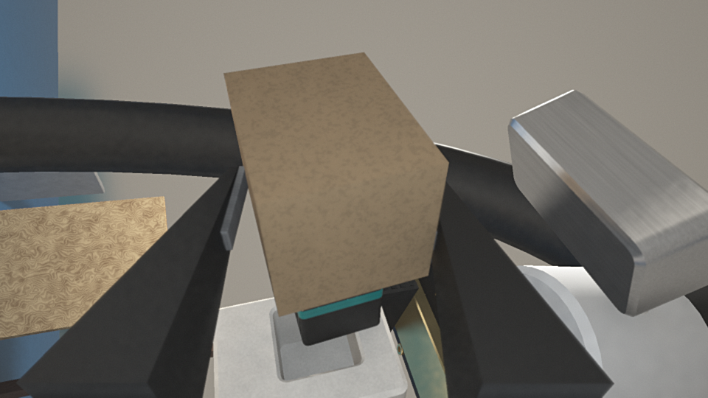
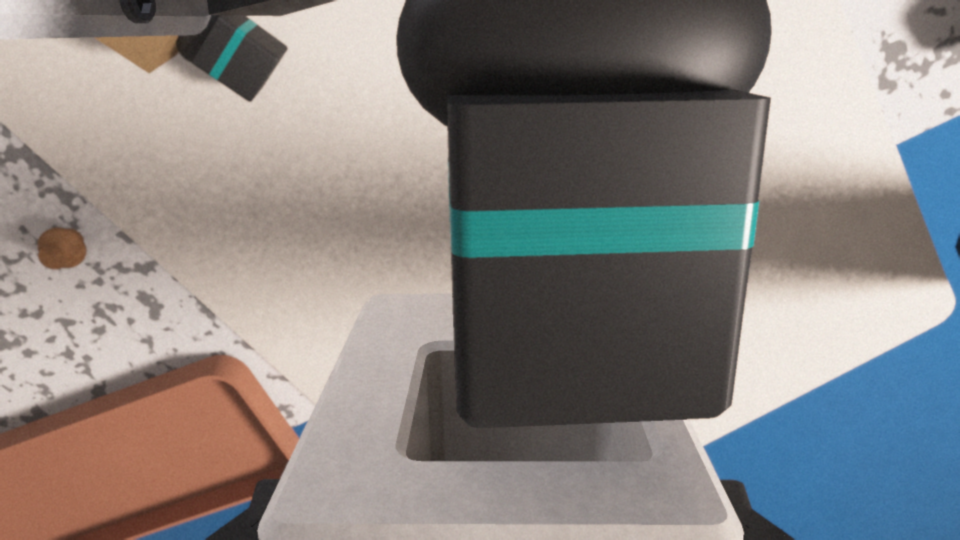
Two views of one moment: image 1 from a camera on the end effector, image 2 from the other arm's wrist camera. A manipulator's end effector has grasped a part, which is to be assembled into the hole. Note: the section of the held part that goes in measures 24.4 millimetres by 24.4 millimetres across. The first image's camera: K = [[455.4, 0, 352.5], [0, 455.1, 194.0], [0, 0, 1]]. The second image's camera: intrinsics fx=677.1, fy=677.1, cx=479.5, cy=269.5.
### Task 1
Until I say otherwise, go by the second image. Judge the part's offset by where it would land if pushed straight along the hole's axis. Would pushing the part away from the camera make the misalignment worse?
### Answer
No

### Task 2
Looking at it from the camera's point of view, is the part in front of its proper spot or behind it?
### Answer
front

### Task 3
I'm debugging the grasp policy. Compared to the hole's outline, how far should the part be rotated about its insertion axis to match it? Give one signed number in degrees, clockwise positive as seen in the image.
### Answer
4°

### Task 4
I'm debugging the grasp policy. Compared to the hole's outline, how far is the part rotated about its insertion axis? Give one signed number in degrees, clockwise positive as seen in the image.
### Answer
-4°

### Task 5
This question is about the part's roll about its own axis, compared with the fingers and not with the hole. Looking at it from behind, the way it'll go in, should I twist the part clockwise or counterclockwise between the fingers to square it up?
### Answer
clockwise

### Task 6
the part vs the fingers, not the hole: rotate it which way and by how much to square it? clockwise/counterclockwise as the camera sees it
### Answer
clockwise, 18°

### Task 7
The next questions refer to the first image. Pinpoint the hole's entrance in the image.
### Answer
(315, 334)

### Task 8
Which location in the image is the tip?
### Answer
(332, 304)

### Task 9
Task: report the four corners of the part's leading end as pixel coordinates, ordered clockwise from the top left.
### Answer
(288, 285), (355, 268), (378, 325), (305, 347)

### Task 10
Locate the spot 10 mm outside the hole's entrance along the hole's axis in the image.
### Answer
(313, 317)

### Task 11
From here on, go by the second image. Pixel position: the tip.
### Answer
(572, 361)

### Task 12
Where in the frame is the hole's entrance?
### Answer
(524, 390)

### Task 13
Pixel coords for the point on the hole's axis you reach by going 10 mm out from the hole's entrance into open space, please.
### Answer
(525, 311)

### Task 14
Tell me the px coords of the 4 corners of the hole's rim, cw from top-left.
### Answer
(426, 343), (615, 343), (657, 455), (402, 455)

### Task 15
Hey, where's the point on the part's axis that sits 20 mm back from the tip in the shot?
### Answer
(579, 169)

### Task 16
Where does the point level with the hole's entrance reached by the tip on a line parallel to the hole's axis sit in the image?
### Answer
(570, 423)

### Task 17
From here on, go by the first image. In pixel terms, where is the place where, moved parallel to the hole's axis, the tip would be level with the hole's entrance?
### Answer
(333, 317)
